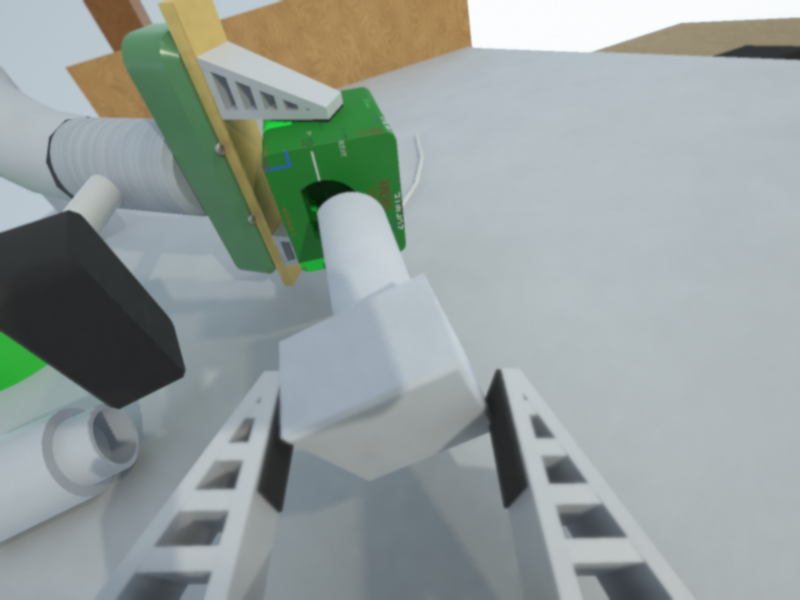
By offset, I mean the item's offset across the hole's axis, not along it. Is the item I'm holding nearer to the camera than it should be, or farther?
It's nearer than it should be.
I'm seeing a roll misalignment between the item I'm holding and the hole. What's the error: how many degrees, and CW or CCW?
18° CCW
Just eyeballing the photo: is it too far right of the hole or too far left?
It's too far right.
